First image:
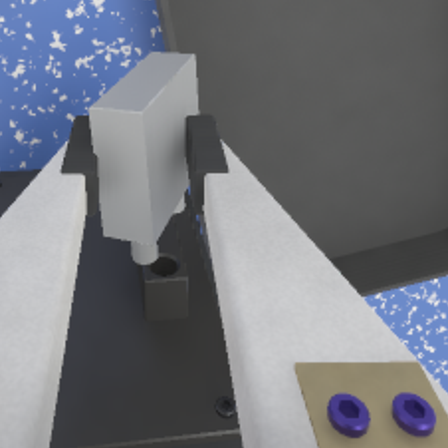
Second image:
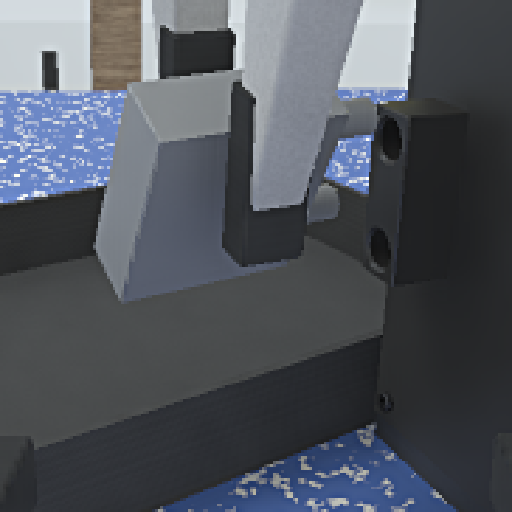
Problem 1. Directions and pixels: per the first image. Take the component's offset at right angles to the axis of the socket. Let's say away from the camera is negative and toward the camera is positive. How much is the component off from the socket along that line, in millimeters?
+8 mm
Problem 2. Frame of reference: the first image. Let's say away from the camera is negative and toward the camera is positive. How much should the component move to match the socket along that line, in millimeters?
-8 mm
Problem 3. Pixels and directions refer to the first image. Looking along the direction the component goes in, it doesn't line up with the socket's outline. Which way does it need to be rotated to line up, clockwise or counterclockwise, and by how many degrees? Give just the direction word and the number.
counterclockwise 28.4
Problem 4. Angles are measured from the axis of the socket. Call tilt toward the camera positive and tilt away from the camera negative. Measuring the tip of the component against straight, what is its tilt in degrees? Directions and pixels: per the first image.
+1.6°
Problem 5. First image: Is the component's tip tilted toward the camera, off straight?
Yes.
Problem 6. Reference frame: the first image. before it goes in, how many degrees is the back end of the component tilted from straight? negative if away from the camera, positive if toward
-1.6°
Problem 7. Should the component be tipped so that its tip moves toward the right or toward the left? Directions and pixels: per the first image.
Its tip should move toward the left.
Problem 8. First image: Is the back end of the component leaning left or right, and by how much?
Left, 4.7°
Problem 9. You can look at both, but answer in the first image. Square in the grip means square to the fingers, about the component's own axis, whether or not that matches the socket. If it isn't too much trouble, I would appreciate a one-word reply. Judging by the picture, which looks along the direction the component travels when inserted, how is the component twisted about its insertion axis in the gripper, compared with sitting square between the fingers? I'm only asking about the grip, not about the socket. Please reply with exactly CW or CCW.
CW
